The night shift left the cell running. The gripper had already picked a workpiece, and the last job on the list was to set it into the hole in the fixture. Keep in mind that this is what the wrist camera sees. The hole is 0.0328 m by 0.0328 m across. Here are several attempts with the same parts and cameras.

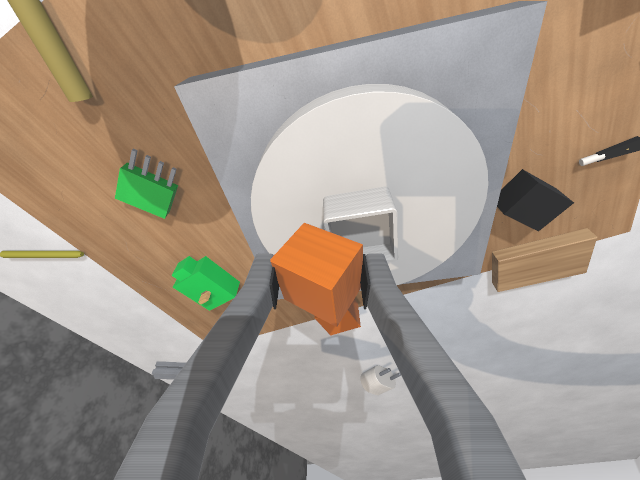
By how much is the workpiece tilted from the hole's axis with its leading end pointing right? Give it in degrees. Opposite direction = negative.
33
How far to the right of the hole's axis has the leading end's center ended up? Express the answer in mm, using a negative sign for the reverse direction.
-15.2
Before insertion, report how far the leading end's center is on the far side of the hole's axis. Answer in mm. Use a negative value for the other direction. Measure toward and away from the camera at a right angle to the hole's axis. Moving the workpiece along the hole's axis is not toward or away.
-4.7
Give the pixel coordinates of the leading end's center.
(334, 254)
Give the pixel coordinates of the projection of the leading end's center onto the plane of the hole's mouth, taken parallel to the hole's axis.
(333, 238)

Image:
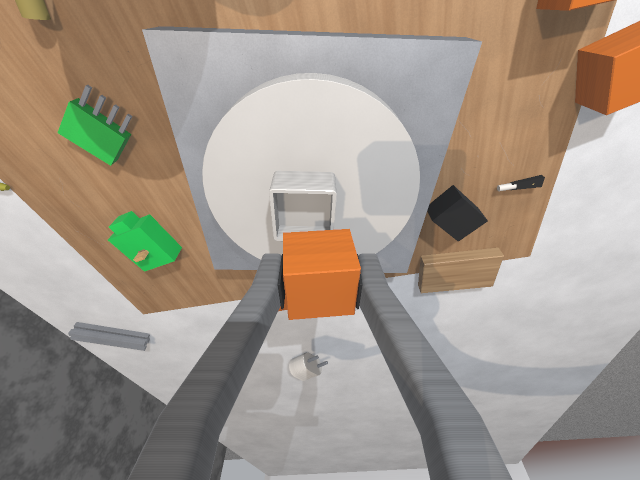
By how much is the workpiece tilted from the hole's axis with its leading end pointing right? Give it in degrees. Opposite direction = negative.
-5
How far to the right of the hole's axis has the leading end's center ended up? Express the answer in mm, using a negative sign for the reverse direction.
8.3
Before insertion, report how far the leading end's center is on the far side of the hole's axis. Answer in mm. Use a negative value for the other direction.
0.7
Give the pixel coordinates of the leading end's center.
(316, 254)
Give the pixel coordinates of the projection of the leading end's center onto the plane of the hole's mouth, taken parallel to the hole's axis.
(317, 219)

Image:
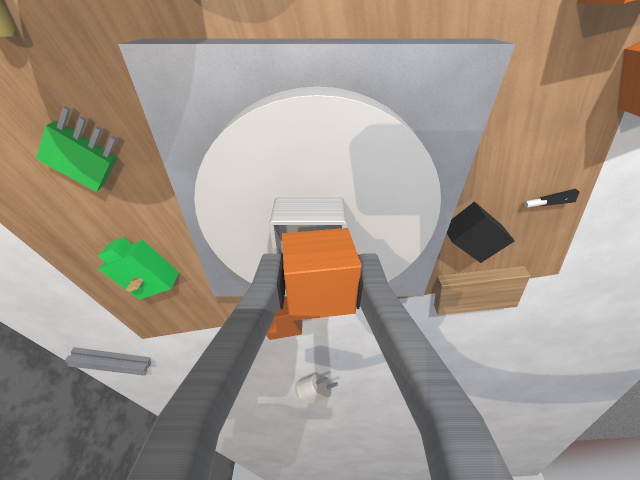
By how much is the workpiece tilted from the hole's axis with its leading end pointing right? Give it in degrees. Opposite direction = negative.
-8
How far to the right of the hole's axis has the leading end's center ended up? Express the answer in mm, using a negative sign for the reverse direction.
3.6
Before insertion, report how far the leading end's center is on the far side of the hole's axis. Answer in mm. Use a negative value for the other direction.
0.4
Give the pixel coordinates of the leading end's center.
(315, 254)
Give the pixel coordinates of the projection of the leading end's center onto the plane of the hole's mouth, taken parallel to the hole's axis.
(315, 251)

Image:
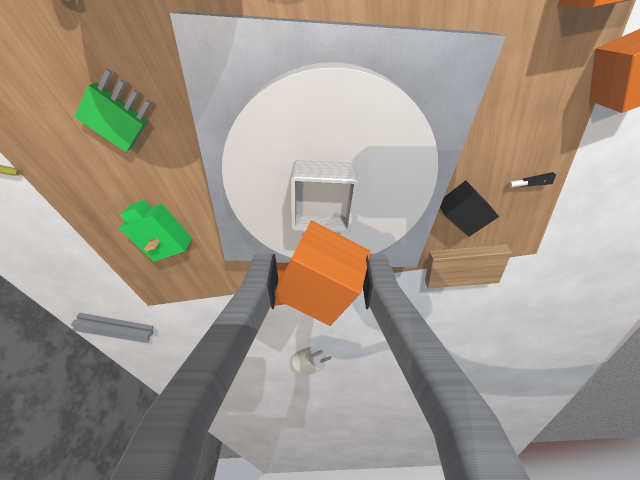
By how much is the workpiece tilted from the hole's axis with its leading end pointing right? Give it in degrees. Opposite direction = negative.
16
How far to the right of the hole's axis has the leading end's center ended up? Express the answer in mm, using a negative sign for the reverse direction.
2.4
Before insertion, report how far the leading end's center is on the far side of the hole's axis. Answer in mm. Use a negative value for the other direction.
5.5
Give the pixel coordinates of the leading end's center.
(328, 254)
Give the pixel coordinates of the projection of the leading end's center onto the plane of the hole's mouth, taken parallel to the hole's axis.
(326, 214)

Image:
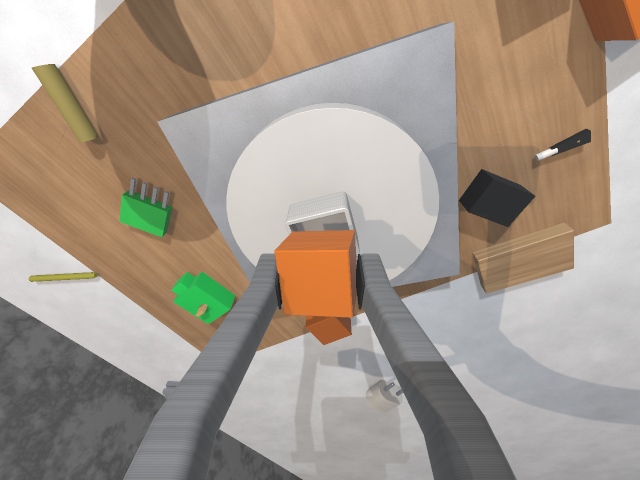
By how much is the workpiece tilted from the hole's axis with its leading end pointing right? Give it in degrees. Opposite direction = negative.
10
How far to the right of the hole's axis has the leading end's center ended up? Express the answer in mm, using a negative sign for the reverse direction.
1.2
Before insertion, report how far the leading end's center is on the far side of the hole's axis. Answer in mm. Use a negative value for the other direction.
-5.5
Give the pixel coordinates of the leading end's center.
(325, 259)
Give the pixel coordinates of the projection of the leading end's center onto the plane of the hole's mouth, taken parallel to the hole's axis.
(326, 233)

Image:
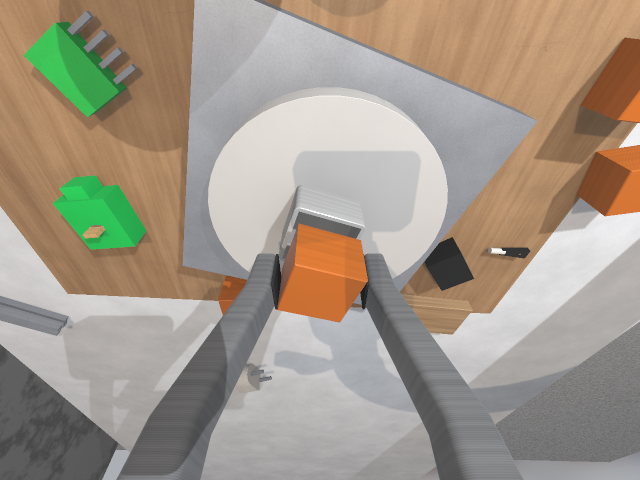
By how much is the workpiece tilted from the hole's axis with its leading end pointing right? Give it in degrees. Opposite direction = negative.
0
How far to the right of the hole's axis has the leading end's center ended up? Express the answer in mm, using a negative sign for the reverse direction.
-0.2
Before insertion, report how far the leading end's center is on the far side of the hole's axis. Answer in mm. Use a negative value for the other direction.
0.6
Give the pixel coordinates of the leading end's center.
(319, 254)
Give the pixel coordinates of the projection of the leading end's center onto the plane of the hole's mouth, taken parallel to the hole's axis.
(319, 245)

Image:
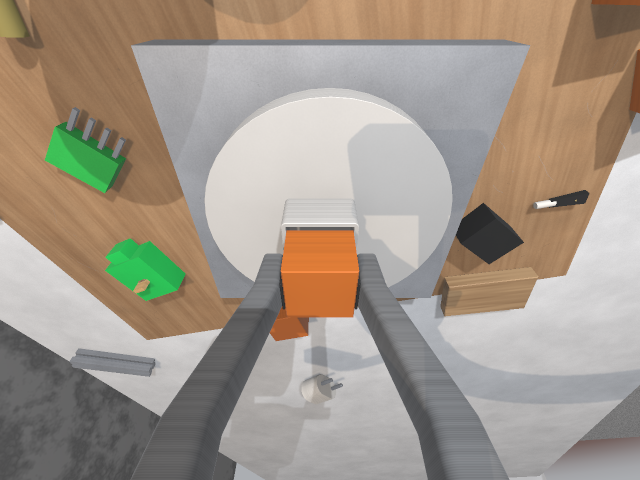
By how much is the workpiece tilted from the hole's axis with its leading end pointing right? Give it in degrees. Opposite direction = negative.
0
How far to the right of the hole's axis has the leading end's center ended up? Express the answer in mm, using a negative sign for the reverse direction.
0.0
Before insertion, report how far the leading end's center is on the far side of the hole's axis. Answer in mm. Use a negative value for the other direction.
0.0
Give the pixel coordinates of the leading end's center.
(319, 254)
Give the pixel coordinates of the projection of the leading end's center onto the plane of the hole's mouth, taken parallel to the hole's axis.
(319, 252)

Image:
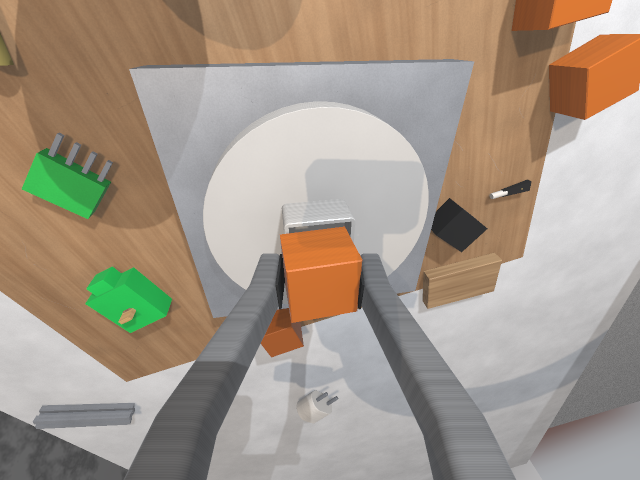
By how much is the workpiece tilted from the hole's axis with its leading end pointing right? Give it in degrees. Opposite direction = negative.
-2
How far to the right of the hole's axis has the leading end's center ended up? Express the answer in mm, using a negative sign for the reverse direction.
-4.6
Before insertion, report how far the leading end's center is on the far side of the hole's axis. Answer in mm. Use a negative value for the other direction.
-5.2
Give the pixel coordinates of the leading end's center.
(313, 255)
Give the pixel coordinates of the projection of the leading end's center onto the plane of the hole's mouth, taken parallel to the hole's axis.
(310, 244)
